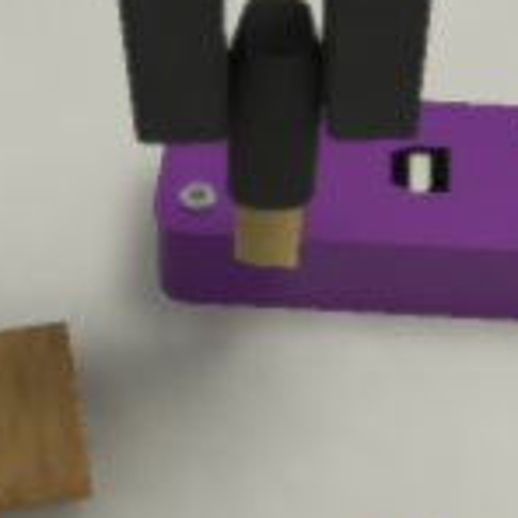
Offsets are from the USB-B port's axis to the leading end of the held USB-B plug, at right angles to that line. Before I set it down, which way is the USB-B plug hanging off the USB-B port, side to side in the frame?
Left

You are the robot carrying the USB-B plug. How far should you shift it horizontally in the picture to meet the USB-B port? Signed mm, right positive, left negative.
+18.6 mm

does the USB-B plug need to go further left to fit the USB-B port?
no

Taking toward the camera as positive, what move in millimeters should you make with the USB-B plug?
-16.6 mm

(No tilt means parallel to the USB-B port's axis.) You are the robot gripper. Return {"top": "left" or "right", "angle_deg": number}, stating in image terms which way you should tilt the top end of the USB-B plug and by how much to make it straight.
{"top": "left", "angle_deg": 3}
